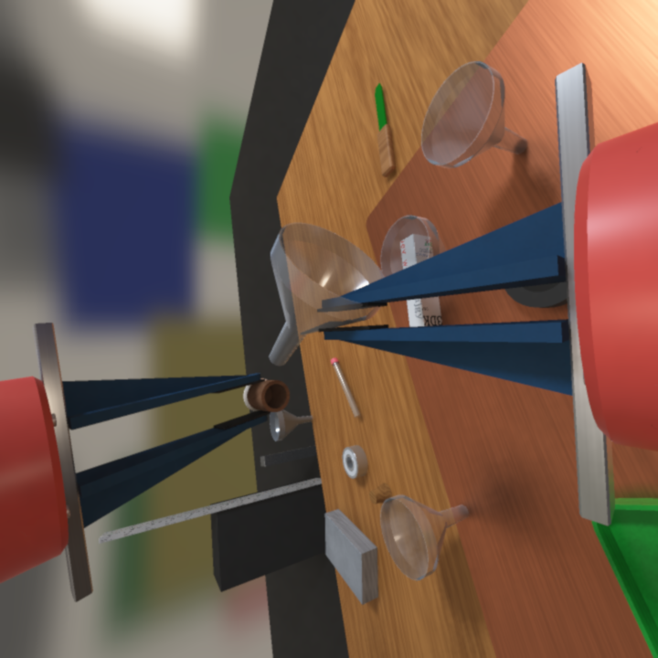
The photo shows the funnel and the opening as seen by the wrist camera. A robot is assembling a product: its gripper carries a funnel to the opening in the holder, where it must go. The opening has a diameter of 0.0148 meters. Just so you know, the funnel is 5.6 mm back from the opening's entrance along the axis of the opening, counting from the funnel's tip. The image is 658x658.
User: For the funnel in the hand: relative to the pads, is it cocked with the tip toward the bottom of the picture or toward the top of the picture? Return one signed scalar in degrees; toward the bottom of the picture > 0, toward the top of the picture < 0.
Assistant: 40
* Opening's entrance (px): [275, 396]
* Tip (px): [277, 358]
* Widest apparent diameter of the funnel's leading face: 18 px
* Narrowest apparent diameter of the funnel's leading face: 13 px
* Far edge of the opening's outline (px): [286, 395]
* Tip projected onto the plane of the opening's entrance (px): [273, 359]
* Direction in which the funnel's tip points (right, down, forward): [-0.47, 0.66, 0.58]
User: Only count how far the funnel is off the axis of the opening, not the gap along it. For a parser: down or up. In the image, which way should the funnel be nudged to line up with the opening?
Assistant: down
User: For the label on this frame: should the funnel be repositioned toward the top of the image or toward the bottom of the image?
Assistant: Bottom
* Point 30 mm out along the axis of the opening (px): [301, 398]
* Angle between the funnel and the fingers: 40°
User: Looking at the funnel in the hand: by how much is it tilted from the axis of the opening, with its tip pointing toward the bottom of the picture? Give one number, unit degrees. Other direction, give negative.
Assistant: 34
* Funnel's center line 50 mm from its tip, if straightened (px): [326, 352]
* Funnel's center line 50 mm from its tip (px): [314, 298]
